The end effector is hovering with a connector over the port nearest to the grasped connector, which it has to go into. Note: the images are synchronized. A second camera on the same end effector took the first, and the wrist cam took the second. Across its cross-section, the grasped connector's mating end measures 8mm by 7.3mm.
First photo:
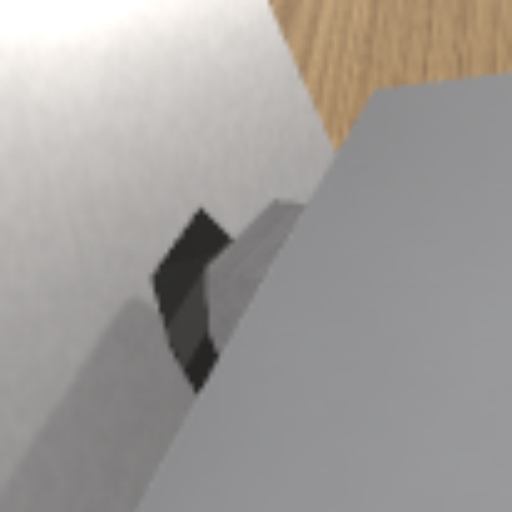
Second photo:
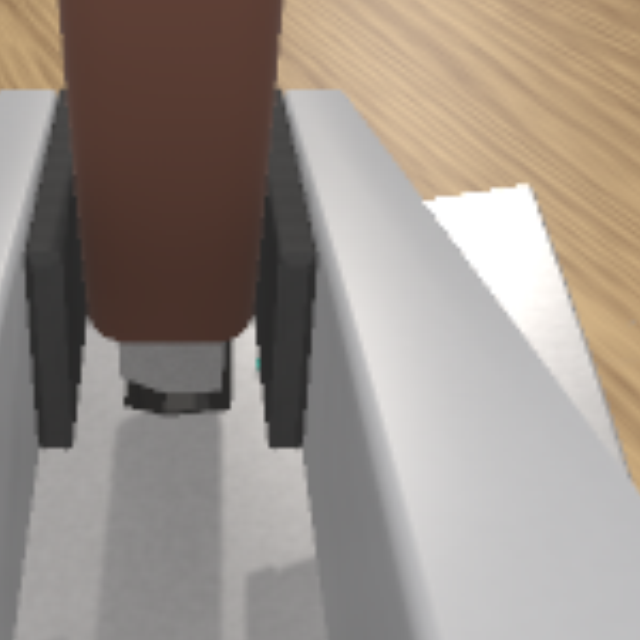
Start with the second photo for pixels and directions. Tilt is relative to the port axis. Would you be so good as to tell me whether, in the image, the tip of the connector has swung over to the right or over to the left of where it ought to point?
It has swung 7° over to the left.
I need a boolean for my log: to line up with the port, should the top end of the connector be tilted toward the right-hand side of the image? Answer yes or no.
no
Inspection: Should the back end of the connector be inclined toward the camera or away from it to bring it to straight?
The back end should be inclined 17° away from the camera.
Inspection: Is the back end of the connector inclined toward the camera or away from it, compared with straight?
The back end is inclined 17° toward the camera.
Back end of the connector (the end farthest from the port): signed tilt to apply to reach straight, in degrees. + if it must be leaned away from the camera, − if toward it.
17°
